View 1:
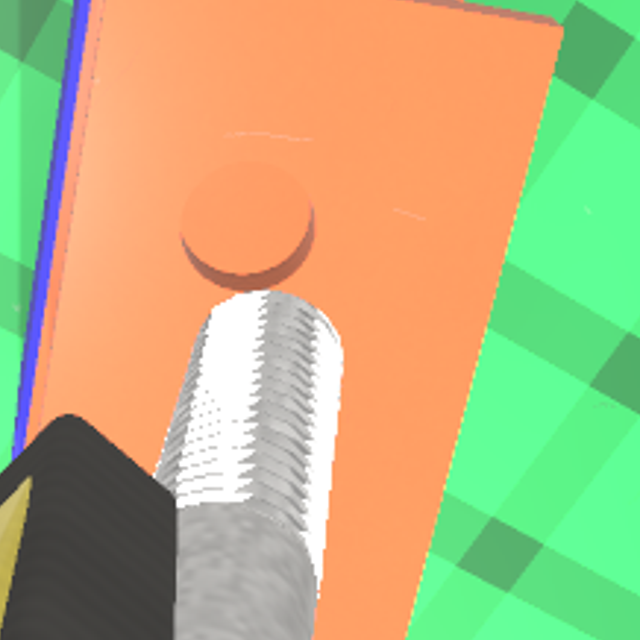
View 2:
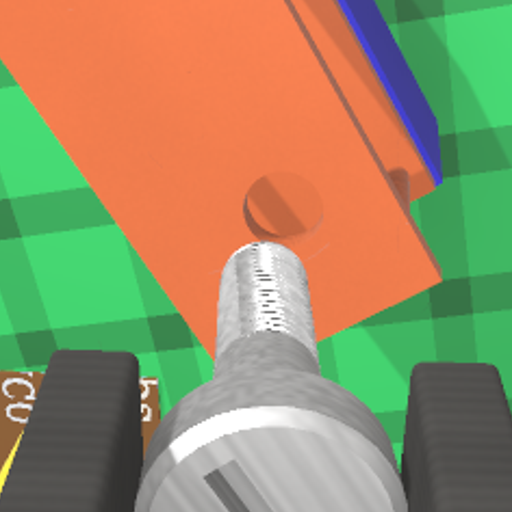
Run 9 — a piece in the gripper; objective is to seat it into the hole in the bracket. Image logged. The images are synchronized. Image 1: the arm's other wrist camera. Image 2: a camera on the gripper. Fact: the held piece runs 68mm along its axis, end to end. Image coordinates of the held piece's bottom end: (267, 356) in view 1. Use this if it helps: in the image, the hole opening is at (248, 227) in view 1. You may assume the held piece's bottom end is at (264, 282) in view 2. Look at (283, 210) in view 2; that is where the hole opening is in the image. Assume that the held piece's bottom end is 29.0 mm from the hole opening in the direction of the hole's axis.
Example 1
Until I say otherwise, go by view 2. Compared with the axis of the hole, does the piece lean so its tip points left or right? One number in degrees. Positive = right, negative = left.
-4
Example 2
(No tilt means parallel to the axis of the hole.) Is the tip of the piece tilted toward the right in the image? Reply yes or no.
no
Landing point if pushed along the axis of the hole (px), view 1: (240, 238)
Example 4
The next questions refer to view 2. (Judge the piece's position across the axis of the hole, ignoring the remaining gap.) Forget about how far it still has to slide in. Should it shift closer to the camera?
No
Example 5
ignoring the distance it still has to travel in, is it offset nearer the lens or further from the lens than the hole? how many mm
nearer the lens, 1.2 mm
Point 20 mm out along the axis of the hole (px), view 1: (266, 303)
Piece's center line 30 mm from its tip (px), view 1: (230, 546)
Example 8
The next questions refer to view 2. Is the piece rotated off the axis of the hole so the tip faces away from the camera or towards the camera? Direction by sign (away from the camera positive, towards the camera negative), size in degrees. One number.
8
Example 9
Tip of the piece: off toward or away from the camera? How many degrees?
Away, 8°
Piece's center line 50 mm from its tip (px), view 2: (268, 443)
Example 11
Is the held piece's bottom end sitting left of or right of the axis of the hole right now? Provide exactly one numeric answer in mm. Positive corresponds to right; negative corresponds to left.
-0.4
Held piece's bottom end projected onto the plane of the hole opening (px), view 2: (282, 203)
